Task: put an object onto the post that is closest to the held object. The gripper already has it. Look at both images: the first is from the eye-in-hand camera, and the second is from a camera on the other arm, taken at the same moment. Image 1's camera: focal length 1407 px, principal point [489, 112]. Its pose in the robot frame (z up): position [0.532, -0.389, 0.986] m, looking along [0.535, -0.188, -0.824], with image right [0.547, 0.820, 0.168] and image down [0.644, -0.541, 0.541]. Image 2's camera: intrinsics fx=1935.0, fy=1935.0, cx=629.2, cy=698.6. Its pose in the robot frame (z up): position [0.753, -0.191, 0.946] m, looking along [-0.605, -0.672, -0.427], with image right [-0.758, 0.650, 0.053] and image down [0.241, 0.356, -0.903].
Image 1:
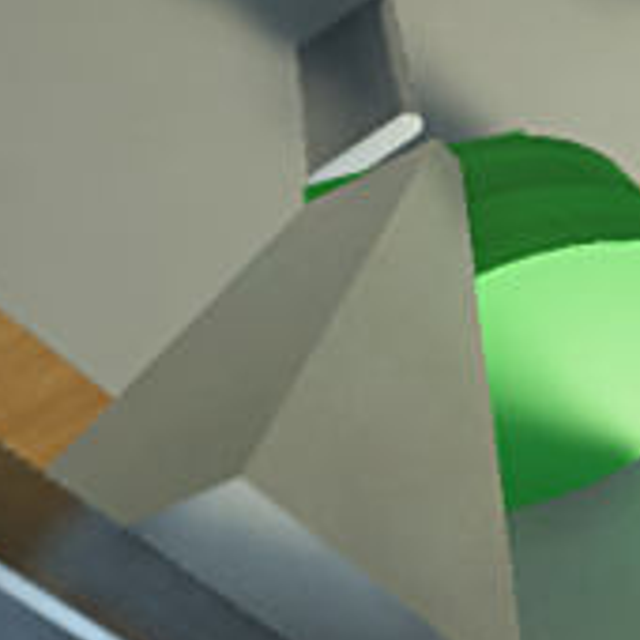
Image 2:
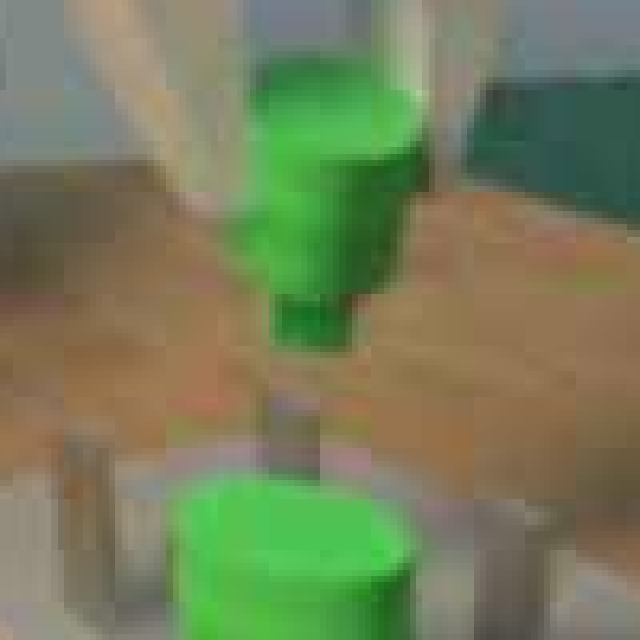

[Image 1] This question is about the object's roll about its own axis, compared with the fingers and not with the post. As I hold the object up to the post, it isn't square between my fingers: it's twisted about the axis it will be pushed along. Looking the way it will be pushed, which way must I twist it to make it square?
Counterclockwise
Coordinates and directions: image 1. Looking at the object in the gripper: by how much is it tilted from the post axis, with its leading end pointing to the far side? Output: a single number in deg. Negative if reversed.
7
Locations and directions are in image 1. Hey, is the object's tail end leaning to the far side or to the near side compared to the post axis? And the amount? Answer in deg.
7 degrees to the near side
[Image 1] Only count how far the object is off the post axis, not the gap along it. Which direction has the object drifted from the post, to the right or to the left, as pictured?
It has drifted to the right.
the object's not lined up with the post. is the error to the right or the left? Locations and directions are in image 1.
to the right
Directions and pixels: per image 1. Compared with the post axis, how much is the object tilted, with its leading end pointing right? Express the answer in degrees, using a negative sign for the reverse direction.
-12
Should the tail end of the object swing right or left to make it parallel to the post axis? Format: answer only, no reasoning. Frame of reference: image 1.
left
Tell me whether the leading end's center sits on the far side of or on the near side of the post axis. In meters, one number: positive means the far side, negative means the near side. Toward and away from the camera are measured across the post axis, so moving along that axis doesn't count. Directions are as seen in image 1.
-0.0022
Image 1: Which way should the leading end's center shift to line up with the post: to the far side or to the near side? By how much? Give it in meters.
0.0022 m to the far side
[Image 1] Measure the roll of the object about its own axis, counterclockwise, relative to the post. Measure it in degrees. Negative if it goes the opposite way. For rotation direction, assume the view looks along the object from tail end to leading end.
-30
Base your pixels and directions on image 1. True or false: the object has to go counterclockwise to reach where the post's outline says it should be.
True.
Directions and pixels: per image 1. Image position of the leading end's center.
[421, 206]
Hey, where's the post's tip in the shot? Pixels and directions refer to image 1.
[365, 154]
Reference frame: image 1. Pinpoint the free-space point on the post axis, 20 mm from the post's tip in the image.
[385, 273]
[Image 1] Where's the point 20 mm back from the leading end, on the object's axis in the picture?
[494, 309]
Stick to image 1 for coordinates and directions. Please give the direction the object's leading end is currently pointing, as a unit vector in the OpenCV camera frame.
[-0.35, -0.39, 0.85]
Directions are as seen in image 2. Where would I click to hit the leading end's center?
[305, 316]
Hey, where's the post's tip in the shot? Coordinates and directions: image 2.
[289, 400]
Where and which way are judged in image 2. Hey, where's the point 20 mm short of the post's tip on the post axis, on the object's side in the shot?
[286, 265]
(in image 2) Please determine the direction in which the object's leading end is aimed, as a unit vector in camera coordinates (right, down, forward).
[-0.21, 0.79, 0.57]
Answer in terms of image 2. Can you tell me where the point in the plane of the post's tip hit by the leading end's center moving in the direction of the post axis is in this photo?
[307, 409]
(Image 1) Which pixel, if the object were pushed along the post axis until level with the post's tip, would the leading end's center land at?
[405, 129]
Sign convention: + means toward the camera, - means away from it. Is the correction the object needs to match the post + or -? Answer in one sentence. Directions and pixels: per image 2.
The correction is -.
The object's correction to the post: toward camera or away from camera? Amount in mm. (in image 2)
Away from camera, 4.5 mm.
